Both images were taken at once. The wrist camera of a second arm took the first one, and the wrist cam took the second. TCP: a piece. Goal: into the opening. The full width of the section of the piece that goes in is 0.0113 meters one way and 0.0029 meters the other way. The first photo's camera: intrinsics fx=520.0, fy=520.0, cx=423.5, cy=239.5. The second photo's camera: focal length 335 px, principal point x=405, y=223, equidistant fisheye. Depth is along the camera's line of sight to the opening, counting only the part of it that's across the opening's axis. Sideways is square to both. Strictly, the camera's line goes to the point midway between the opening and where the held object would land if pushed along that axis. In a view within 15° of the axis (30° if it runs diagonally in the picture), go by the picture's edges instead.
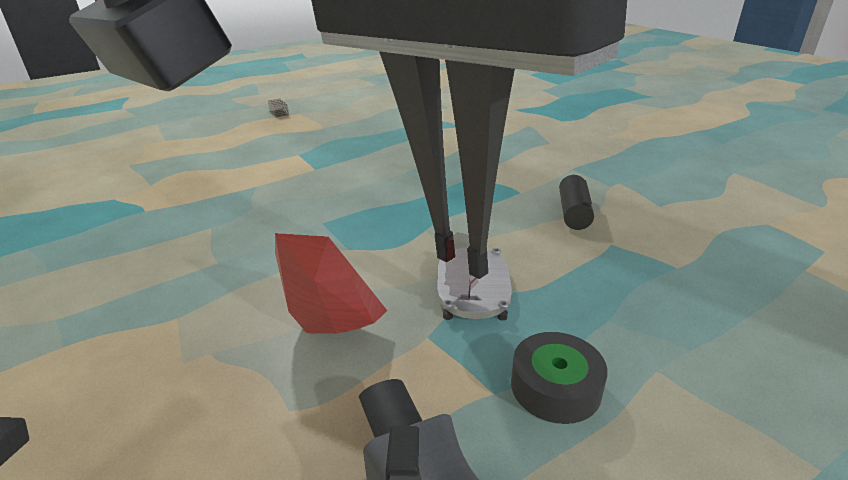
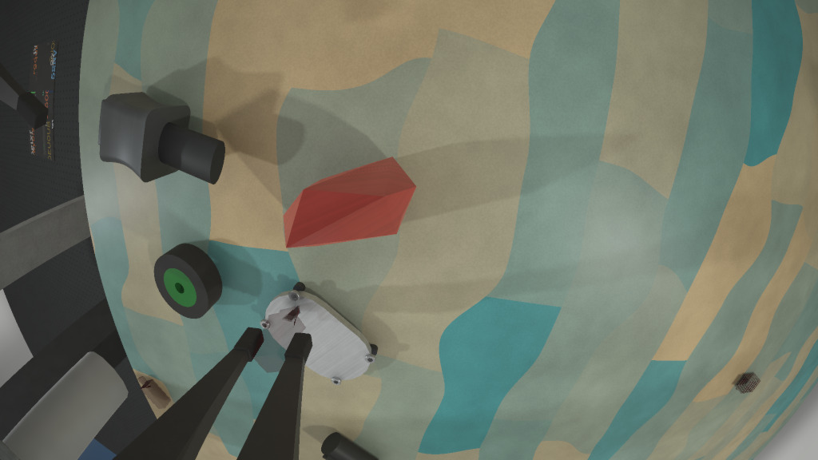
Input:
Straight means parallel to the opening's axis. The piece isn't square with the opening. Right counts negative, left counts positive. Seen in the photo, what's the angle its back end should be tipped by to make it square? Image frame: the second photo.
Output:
9°
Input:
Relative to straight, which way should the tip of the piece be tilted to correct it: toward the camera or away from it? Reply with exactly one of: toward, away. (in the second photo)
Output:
away
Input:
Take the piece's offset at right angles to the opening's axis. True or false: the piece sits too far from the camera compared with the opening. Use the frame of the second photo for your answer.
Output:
False
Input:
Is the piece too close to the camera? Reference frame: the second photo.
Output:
Yes.
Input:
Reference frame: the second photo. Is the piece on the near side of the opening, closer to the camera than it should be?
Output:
Yes
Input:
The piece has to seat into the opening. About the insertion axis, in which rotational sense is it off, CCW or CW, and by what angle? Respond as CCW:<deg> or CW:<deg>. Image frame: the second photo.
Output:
CW:26
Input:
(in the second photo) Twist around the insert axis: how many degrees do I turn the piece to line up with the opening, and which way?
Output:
26°, counterclockwise
